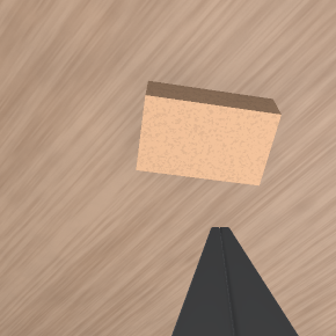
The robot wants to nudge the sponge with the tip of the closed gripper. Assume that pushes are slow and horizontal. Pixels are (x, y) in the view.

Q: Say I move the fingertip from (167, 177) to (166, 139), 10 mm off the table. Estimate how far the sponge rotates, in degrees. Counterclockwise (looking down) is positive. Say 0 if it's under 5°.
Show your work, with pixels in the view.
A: In the view, it goes mostly up.
The center of mass is at (204, 134).
The push's line passes left of the center of mass.
Pushing up, left of the center of mass, turns it clockwise.
Answer: -20
